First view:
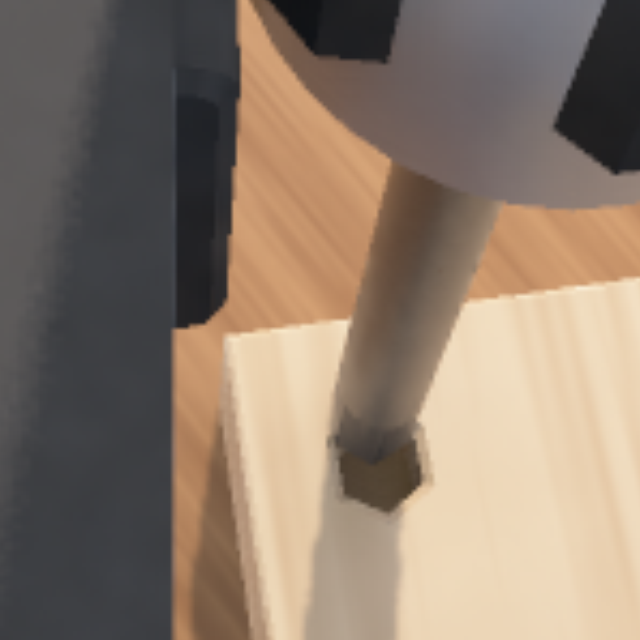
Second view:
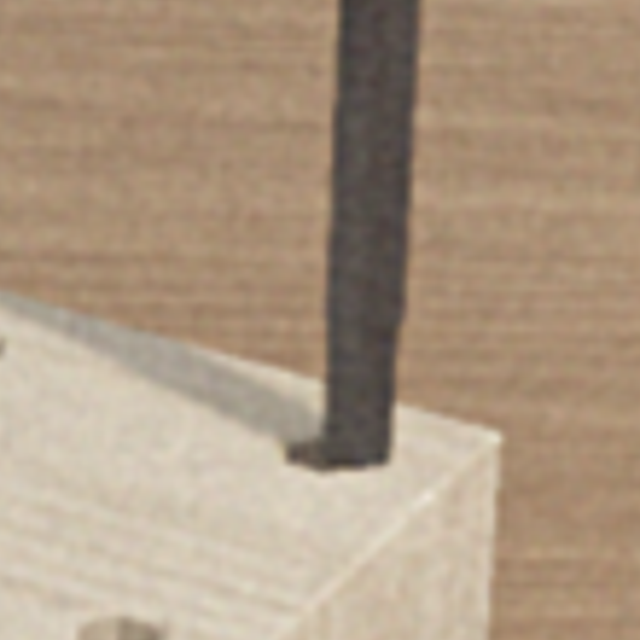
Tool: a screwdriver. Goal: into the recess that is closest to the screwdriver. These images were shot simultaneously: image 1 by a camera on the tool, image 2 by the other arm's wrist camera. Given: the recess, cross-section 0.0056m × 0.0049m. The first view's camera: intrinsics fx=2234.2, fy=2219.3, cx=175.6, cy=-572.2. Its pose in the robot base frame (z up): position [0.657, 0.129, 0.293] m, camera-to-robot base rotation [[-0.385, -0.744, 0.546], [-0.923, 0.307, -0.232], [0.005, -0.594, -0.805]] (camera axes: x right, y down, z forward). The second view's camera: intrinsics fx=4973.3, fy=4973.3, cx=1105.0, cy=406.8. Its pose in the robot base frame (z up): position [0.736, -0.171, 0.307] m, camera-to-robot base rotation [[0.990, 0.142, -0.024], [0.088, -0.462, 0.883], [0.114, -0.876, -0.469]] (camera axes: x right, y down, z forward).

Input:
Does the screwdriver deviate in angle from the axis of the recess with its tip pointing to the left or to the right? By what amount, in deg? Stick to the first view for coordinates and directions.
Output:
0°
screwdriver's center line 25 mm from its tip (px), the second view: [375, 103]
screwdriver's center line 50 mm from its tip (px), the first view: [457, 148]
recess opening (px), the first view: [380, 462]
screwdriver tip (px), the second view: [357, 455]
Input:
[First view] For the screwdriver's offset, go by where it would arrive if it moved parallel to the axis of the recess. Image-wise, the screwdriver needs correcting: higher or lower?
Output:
Lower
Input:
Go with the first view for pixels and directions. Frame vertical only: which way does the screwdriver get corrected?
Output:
Toward the bottom
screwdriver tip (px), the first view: [369, 421]
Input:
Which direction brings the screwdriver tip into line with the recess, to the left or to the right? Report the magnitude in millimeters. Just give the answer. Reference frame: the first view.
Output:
right, 1 mm
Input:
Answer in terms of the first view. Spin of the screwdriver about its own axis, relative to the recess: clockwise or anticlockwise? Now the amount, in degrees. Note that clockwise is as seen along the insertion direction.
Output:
clockwise, 8°
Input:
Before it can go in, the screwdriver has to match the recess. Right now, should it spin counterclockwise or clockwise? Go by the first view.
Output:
counterclockwise
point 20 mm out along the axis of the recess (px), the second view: [336, 170]
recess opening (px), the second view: [323, 449]
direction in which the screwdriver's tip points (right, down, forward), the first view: [-0.01, 0.59, 0.80]
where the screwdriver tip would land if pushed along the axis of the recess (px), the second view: [357, 457]
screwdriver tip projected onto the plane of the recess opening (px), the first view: [369, 421]
